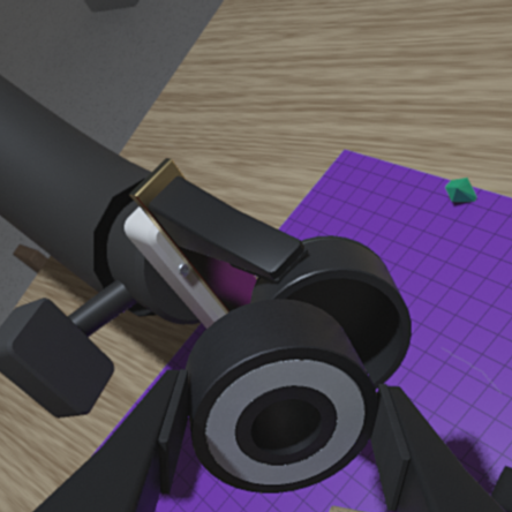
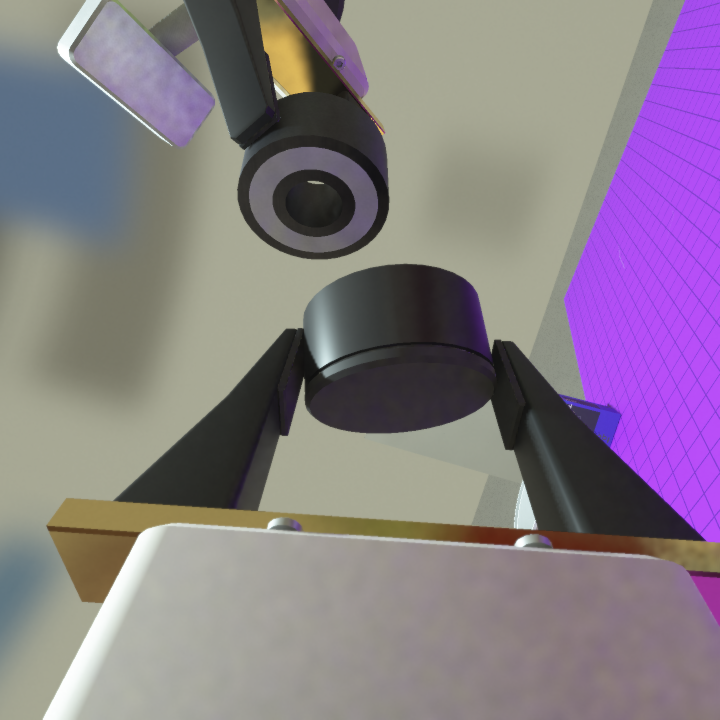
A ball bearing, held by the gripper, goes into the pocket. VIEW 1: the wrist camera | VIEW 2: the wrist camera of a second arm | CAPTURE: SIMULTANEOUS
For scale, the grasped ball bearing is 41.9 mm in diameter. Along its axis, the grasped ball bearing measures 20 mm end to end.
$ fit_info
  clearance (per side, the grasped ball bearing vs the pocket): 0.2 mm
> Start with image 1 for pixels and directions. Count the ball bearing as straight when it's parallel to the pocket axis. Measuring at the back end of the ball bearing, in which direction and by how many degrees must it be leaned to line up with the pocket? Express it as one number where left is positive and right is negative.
+7°
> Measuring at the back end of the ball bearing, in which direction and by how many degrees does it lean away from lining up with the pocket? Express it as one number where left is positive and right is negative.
-7°
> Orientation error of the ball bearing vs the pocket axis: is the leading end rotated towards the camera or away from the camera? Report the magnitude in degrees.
2° towards
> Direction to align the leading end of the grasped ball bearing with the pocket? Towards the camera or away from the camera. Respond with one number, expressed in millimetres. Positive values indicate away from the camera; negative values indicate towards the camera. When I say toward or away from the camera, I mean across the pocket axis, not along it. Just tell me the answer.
14
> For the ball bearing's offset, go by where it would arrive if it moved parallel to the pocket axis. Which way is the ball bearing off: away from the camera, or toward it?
toward
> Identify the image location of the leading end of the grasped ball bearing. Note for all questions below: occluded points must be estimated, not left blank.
(270, 376)
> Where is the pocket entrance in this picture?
(332, 343)
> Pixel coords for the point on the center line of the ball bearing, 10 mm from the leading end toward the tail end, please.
(277, 400)
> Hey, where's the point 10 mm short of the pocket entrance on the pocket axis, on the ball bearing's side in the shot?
(337, 361)
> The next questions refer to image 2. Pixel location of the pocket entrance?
(390, 318)
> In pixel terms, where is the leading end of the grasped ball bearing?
(314, 205)
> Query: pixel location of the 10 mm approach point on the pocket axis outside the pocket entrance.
(387, 288)
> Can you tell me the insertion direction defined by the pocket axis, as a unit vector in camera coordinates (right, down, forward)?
[0.07, 0.89, -0.45]
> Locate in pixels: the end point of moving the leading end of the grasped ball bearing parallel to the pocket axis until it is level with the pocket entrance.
(317, 296)
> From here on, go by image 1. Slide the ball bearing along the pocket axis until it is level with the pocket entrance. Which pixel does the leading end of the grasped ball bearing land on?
(264, 315)
